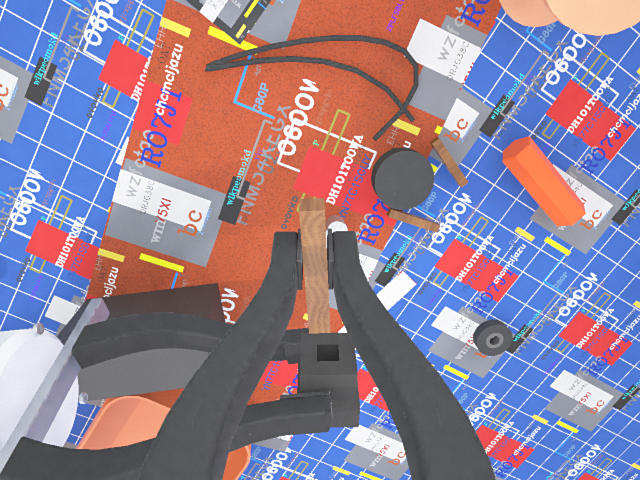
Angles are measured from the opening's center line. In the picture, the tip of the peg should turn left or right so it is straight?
left
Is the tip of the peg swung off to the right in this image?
Yes.
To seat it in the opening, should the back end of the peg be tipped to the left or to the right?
right
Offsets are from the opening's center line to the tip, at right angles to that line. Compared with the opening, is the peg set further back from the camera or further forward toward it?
Further back
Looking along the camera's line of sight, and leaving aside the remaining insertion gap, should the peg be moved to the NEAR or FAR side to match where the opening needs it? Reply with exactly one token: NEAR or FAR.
NEAR
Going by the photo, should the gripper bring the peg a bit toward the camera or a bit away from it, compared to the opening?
A bit toward the camera, 1.9 mm.
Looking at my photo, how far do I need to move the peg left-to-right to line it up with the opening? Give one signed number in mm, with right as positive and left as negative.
+3.0 mm
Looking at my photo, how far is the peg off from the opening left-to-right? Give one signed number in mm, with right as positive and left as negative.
-3.0 mm
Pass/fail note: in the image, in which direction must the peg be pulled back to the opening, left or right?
Right
